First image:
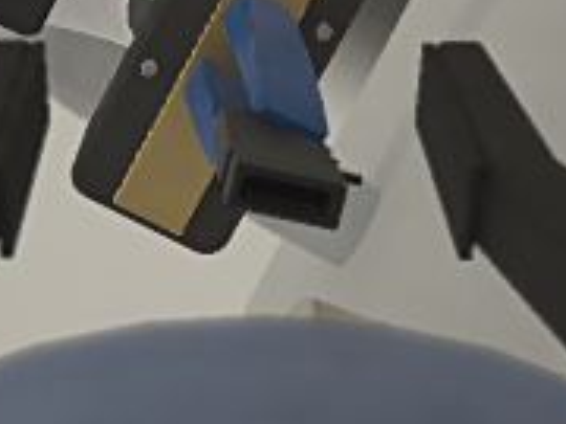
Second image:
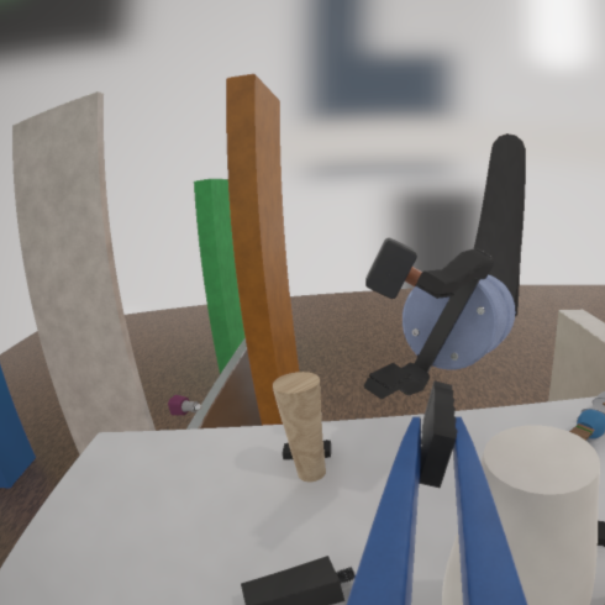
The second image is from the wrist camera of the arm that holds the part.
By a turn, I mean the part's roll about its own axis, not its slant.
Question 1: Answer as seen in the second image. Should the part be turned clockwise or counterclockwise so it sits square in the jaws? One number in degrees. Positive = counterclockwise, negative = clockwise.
15.0
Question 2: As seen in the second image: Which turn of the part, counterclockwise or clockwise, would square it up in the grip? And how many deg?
Counterclockwise, 15.0 degrees
